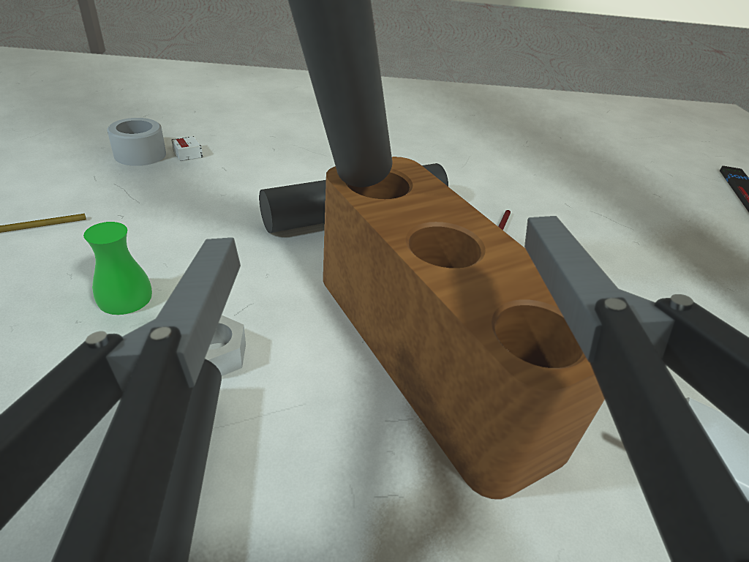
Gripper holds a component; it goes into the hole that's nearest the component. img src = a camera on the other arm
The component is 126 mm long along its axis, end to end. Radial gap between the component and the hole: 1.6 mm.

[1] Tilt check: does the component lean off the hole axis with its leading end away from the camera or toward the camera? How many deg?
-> 25 degrees away

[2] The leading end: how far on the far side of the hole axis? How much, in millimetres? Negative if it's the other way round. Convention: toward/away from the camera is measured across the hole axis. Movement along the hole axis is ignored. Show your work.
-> Leading end at [364, 164], hole at [378, 181]
Gap along the axis ≈ 7.4 mm
Pushed straight in, it lands at [363, 178]
Its miss has a component of 1.9 px away from the camera
Scale that way ≈ 0.97 px/mm
Offset = 1.9 / 0.97 = 2.0 mm
So: 2.0
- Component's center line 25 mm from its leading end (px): [356, 126]
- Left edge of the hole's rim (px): [347, 178]
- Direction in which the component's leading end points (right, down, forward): [0.12, 0.45, 0.89]
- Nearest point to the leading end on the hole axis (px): [380, 167]
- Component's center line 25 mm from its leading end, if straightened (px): [368, 113]
